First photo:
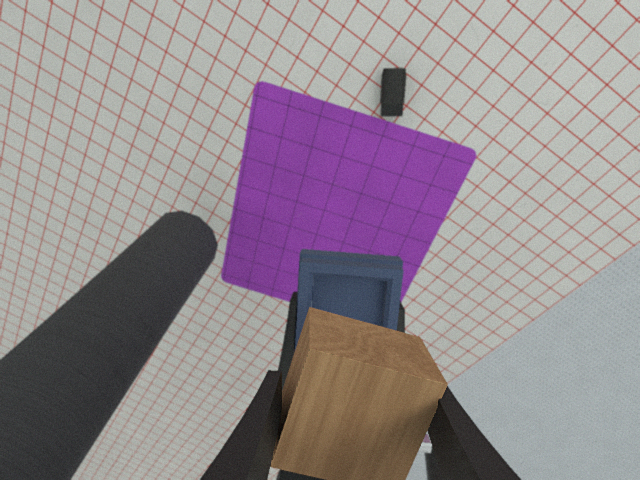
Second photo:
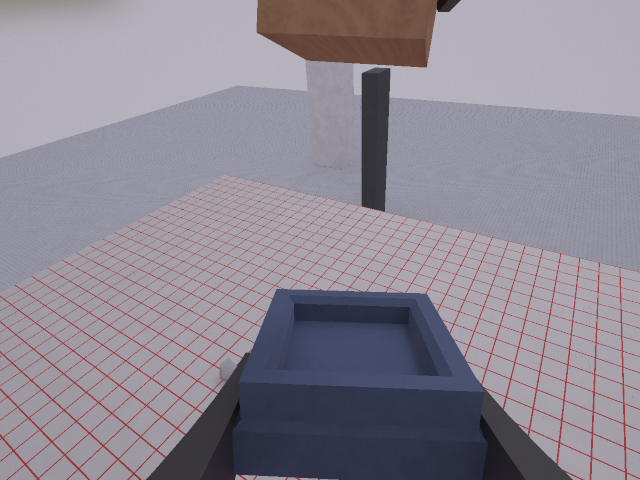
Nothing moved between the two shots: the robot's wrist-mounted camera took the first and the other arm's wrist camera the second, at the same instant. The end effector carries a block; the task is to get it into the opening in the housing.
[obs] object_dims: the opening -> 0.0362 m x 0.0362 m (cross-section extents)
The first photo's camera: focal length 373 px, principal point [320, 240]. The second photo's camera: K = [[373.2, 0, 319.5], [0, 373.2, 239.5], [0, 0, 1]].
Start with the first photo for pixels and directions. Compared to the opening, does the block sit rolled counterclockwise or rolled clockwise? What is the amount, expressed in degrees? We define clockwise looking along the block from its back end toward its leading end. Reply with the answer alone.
13.2 degrees clockwise
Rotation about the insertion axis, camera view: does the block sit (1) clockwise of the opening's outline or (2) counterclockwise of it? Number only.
1
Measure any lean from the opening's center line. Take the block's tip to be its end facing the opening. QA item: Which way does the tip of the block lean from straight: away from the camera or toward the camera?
The tip leans 3.4° toward the camera.
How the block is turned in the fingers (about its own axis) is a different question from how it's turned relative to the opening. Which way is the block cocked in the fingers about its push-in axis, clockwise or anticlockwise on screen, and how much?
clockwise, 16.3°
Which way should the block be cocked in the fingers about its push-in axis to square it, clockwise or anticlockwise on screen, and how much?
anticlockwise, 16.3°
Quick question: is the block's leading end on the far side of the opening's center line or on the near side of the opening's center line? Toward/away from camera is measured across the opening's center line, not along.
near side
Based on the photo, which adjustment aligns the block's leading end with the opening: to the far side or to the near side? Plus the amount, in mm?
9.7 mm to the far side
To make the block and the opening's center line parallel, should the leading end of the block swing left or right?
right
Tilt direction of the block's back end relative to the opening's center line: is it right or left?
right
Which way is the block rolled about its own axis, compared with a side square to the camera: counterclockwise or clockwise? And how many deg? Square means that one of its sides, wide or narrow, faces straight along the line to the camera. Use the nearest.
26.7 degrees clockwise
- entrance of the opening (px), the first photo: [347, 314]
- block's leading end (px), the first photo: [347, 371]
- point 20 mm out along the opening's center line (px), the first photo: [348, 332]
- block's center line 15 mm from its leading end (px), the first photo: [353, 404]
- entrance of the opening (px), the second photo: [354, 327]
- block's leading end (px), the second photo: [352, 52]
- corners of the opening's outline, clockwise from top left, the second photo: [294, 297], [410, 301], [441, 370], [276, 364]
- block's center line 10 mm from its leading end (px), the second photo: [358, 5]
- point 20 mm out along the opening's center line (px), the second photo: [357, 255]
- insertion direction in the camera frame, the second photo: [-0.01, 0.97, 0.26]
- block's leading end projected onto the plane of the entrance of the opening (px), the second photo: [344, 311]
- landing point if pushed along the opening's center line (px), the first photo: [343, 295]
